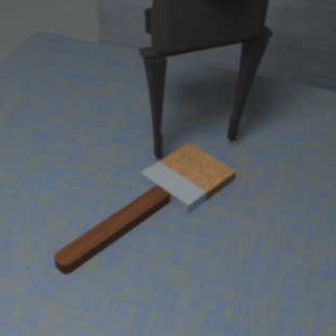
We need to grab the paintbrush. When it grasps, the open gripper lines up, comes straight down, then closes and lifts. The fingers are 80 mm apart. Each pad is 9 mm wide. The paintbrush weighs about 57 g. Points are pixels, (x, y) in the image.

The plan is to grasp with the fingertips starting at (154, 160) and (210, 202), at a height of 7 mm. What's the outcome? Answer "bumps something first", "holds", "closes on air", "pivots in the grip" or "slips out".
holds
